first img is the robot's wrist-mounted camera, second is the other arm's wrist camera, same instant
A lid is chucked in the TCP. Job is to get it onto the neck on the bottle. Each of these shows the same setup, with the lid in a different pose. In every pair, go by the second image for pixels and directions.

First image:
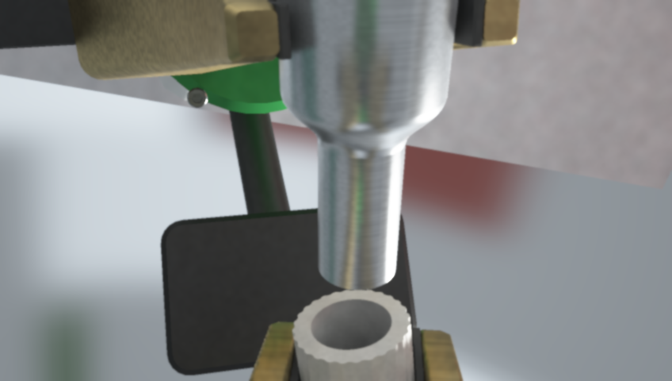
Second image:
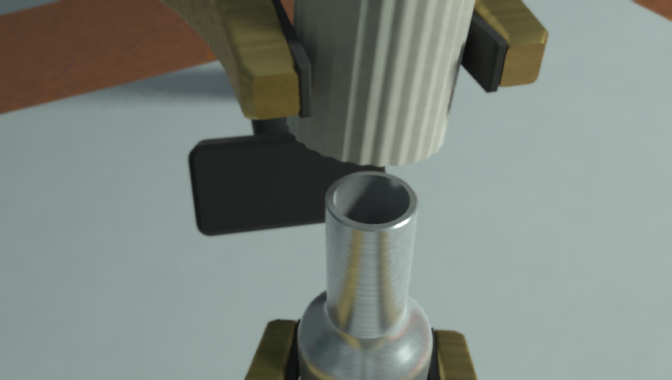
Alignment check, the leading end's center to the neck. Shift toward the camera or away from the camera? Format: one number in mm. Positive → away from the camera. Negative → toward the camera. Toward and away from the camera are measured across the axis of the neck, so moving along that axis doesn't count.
-1.6

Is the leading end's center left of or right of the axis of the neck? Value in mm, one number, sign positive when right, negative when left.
-1.1

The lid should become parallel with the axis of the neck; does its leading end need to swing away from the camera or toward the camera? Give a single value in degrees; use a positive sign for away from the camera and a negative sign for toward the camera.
7

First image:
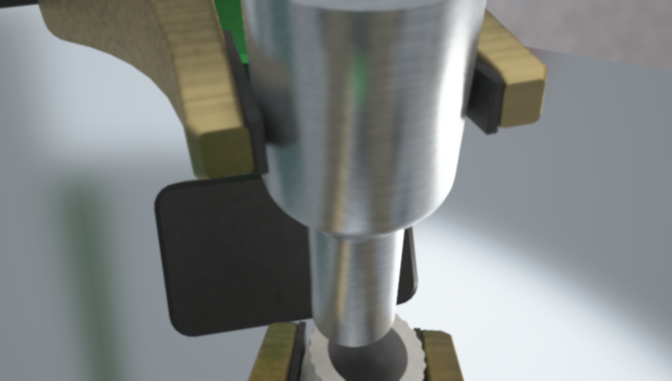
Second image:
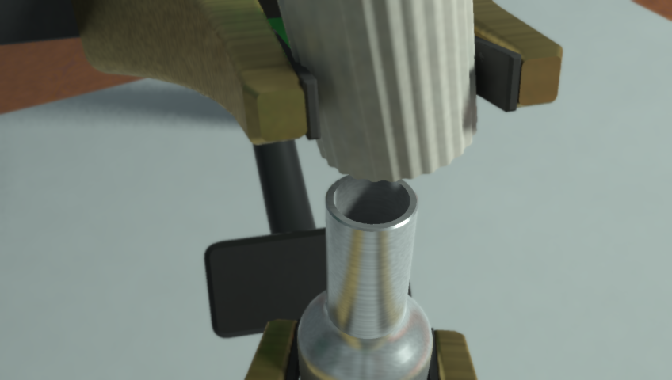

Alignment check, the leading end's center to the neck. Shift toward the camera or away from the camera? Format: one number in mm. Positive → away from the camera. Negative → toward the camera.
-0.8

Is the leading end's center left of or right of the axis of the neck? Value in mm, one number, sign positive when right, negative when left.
2.1

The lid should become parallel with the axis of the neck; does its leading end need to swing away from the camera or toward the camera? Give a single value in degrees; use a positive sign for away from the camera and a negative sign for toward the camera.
-4

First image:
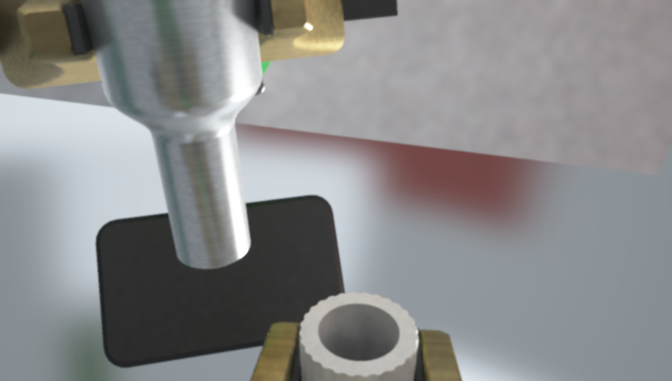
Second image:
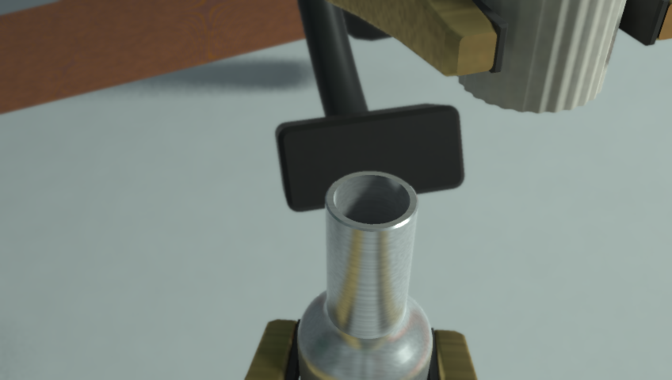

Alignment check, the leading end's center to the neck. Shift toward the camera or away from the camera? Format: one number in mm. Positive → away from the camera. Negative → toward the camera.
-15.8

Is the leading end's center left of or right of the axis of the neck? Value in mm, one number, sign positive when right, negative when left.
15.3

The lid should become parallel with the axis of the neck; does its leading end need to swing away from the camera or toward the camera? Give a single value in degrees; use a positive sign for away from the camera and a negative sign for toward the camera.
-1

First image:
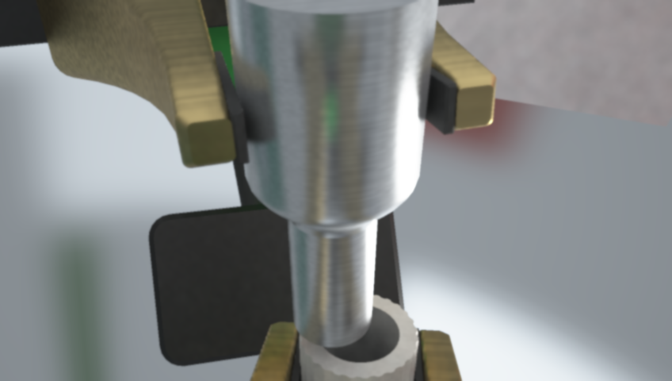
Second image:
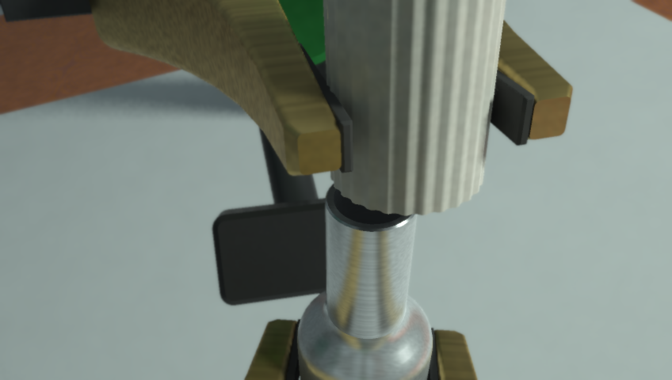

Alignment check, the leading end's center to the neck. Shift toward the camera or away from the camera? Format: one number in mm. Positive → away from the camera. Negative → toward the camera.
-0.9

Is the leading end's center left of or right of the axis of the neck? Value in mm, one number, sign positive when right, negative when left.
3.5

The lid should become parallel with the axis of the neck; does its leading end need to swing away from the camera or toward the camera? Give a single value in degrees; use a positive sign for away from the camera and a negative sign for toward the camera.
6

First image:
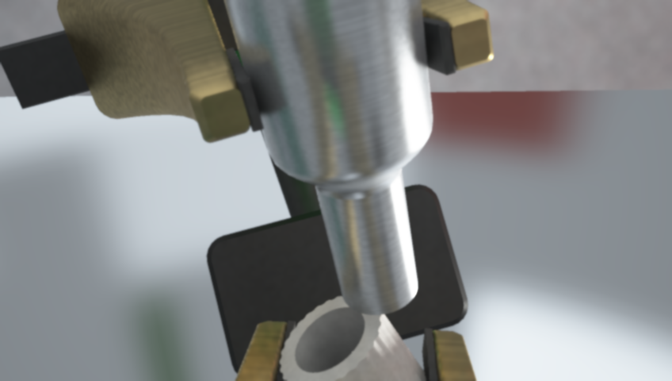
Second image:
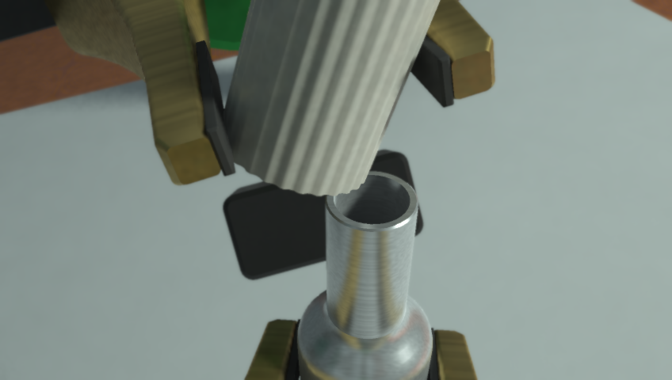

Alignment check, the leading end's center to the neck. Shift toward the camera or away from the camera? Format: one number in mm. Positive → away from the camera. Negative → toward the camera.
-1.2

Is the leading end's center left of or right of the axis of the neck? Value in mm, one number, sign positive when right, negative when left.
-8.5

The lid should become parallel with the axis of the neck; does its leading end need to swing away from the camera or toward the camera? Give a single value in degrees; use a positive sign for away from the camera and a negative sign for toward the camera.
8
